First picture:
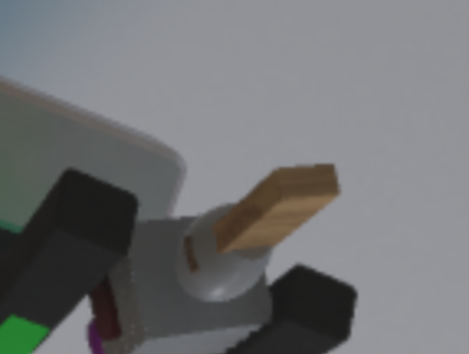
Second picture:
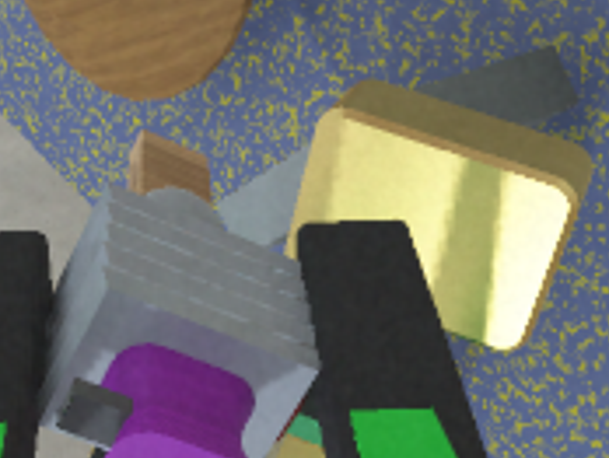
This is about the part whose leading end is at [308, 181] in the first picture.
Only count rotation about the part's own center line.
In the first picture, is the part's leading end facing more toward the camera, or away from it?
Toward

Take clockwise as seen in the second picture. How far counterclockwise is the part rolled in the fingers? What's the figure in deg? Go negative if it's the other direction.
-27
